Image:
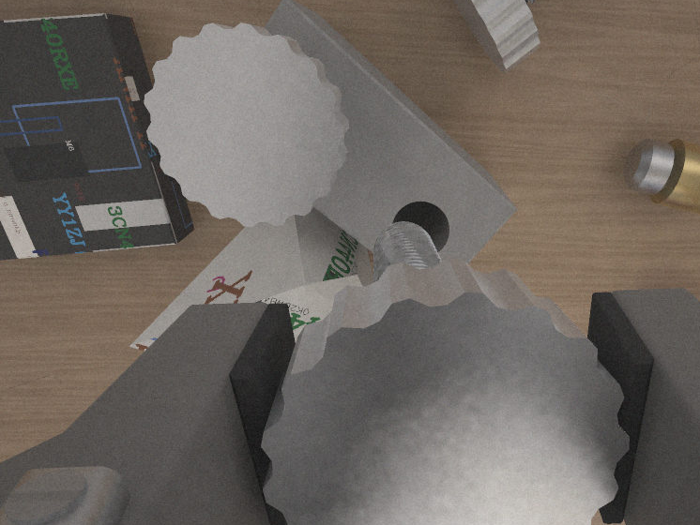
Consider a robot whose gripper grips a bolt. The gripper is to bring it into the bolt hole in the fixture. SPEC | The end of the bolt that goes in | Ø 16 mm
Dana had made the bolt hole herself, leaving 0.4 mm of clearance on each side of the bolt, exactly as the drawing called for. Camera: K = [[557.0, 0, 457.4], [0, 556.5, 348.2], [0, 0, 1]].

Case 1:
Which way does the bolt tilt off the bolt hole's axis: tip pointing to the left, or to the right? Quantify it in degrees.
left, 3°
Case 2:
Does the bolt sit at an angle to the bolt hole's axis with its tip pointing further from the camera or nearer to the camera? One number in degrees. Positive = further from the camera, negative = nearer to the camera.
4
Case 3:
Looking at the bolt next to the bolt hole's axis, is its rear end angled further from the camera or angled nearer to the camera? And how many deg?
nearer, 4°
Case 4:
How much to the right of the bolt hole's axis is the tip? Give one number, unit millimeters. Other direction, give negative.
-5
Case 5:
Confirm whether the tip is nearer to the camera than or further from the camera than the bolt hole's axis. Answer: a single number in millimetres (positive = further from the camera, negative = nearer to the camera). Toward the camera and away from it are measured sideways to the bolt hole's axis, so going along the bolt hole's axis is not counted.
0
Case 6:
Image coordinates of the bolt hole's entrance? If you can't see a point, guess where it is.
(420, 230)
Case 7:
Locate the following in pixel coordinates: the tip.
(404, 251)
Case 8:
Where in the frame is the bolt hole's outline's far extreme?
(422, 258)
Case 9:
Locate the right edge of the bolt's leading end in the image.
(431, 249)
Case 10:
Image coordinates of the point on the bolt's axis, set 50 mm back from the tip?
(419, 318)
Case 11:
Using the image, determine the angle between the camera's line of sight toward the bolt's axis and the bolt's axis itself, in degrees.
14°
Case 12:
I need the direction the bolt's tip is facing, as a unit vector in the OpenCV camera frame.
[-0.14, -0.40, 0.91]
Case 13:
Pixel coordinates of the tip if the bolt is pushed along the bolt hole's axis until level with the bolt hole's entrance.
(403, 230)
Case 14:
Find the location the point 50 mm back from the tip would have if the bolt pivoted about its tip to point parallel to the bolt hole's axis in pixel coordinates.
(405, 335)
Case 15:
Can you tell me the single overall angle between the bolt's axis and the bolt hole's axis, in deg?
5°
